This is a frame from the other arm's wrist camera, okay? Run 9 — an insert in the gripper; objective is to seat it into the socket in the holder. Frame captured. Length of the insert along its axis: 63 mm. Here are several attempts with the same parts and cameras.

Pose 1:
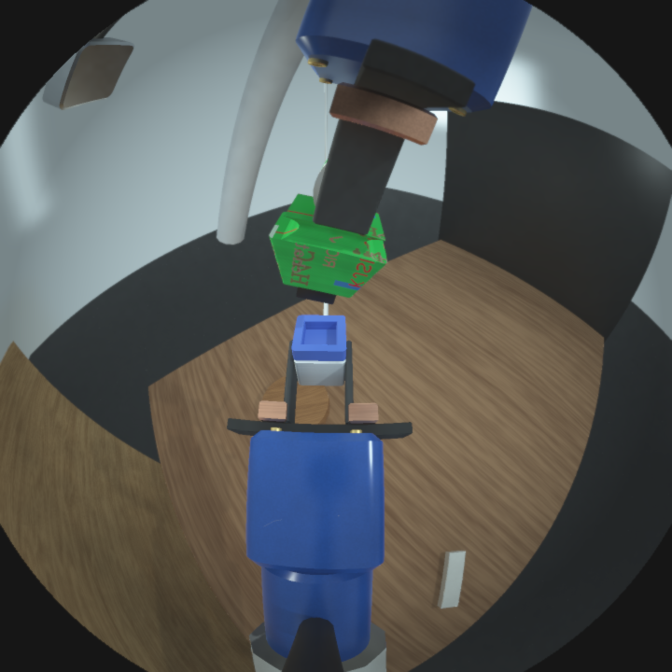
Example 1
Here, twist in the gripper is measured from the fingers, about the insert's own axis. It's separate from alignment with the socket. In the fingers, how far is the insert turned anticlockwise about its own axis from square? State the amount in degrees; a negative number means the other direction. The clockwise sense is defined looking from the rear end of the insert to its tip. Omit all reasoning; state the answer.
-2
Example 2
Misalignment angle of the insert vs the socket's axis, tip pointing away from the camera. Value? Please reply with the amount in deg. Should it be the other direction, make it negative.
9
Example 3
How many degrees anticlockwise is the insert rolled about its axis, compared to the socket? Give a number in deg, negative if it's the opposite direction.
-2

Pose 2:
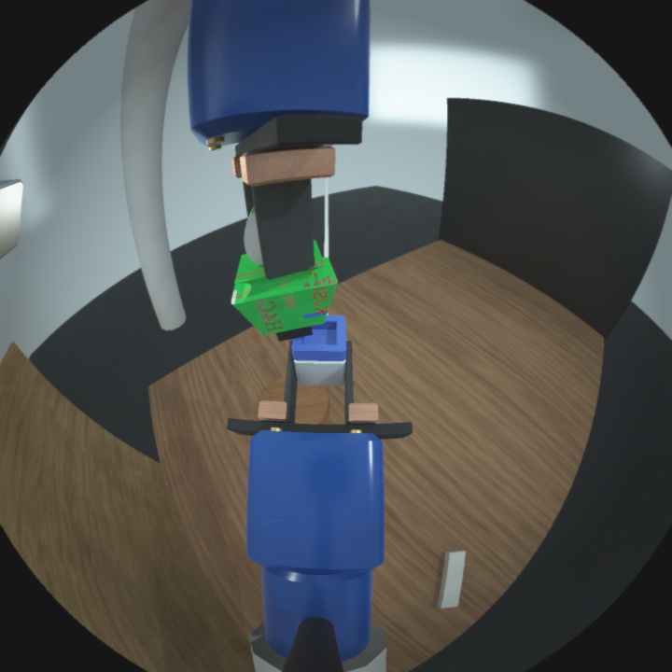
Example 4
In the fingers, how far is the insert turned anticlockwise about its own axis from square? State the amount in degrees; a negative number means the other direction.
-14
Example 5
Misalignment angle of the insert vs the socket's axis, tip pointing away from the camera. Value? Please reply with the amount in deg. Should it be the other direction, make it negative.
1
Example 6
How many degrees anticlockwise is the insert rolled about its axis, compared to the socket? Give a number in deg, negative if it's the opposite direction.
12

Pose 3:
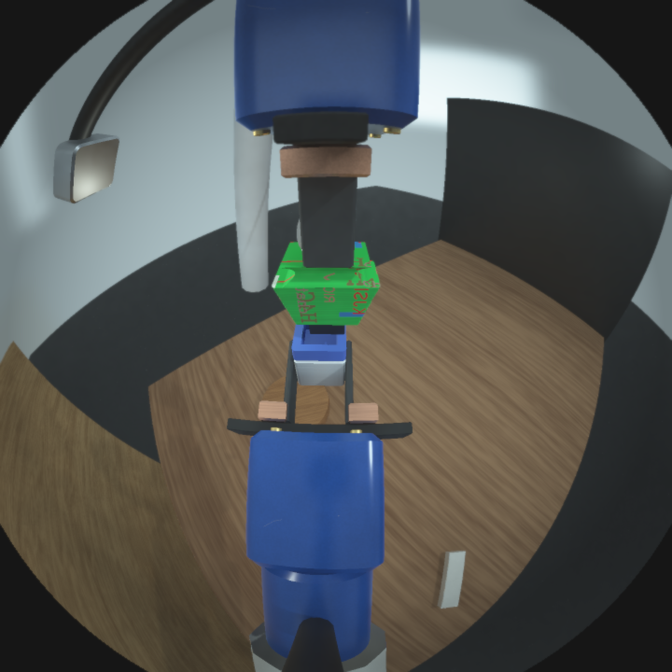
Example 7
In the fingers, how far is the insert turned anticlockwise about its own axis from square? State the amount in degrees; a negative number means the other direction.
0
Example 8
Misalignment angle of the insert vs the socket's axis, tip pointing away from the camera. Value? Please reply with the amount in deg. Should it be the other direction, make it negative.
0
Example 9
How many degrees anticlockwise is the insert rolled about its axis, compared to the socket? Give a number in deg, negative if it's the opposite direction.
0

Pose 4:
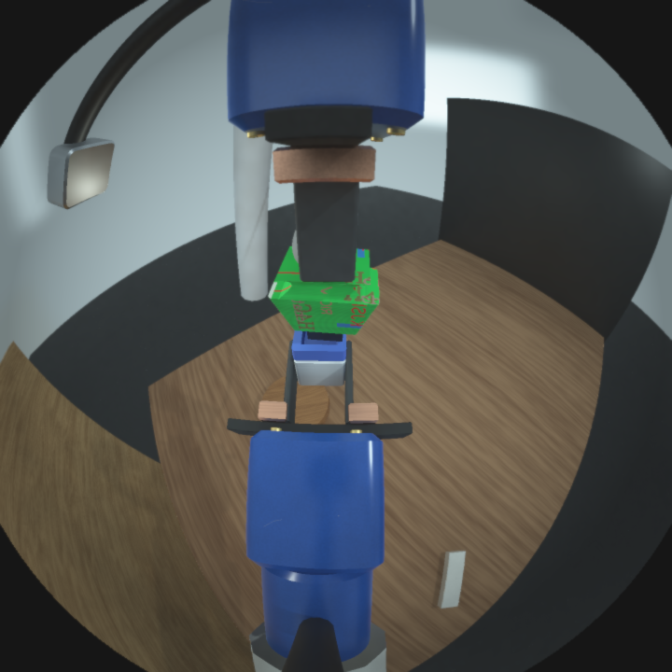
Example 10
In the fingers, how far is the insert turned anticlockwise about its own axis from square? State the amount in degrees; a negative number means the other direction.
-4
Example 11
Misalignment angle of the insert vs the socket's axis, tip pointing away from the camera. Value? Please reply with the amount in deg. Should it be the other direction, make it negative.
7
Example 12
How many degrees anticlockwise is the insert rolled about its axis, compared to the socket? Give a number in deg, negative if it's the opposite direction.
-4

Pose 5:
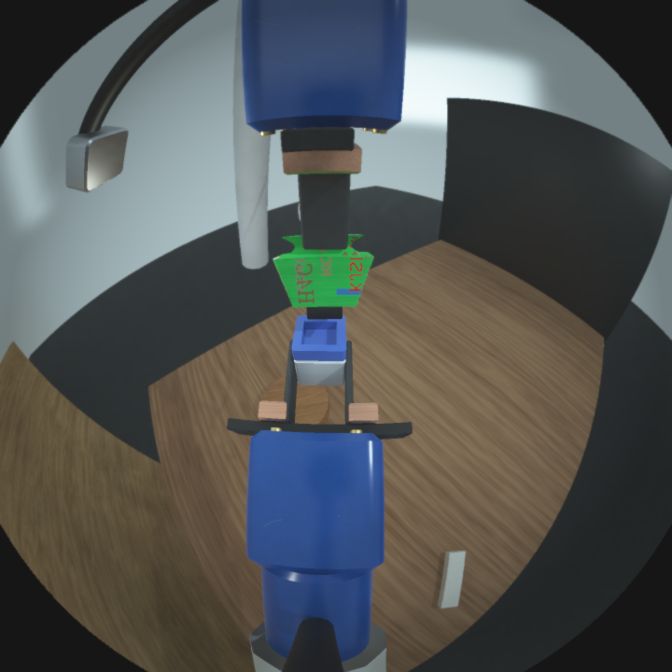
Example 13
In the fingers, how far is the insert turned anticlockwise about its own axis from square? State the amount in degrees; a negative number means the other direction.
0
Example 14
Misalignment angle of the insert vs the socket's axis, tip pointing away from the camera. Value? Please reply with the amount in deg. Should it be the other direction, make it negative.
-20
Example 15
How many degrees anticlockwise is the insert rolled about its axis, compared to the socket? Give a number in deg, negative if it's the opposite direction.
0

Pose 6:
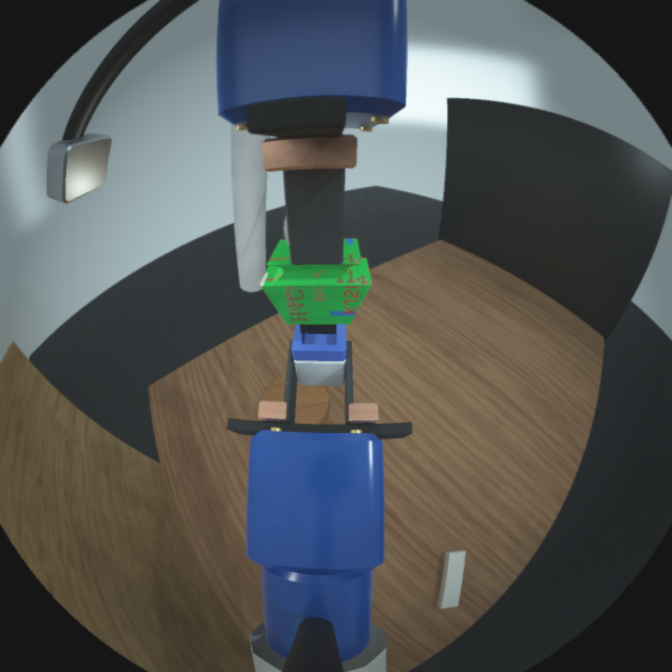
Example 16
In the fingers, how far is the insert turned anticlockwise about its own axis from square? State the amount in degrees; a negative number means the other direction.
0
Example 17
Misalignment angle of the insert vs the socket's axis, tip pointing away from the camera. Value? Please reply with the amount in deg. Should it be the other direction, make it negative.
0
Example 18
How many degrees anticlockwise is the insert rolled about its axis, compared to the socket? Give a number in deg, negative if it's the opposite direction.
0

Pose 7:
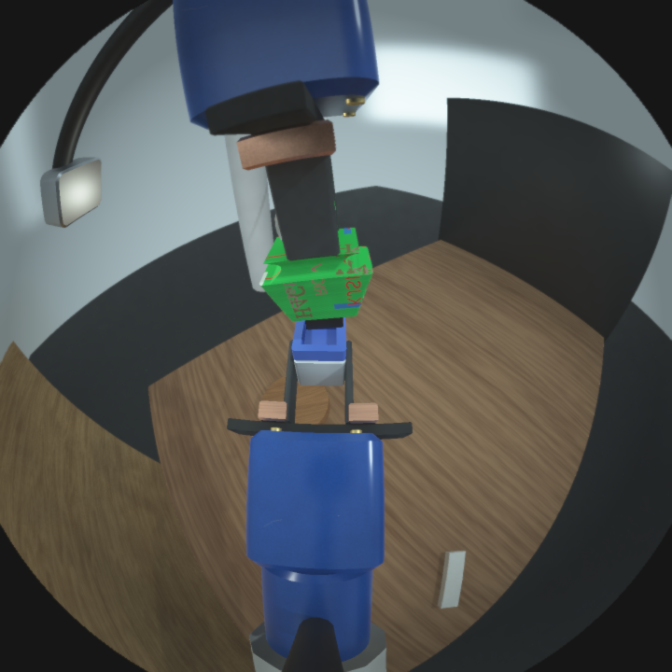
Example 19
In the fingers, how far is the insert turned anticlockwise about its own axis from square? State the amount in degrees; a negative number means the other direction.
0
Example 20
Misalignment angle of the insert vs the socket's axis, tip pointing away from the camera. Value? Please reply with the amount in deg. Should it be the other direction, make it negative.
1
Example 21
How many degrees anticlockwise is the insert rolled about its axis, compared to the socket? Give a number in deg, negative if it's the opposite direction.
0

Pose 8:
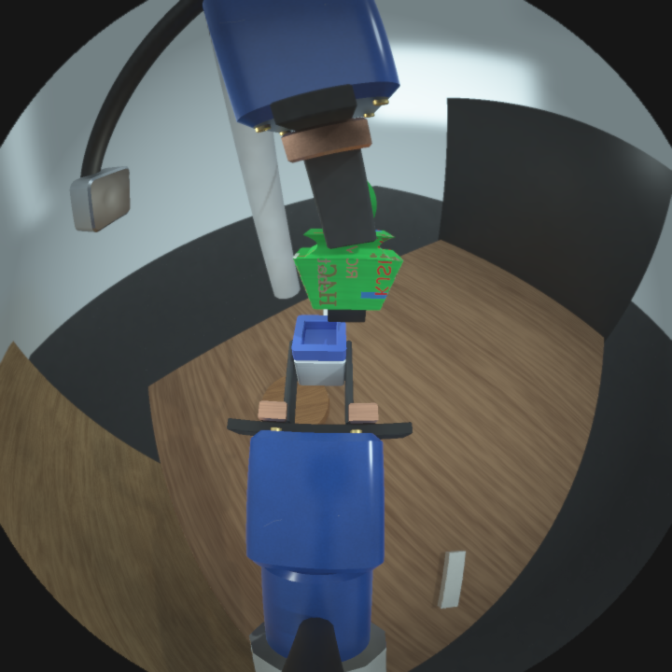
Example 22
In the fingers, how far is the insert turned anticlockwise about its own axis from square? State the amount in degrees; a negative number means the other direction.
0
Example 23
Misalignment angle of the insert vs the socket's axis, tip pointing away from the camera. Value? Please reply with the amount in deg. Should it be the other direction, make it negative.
-14
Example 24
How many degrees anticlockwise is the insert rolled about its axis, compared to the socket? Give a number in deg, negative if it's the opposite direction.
-1
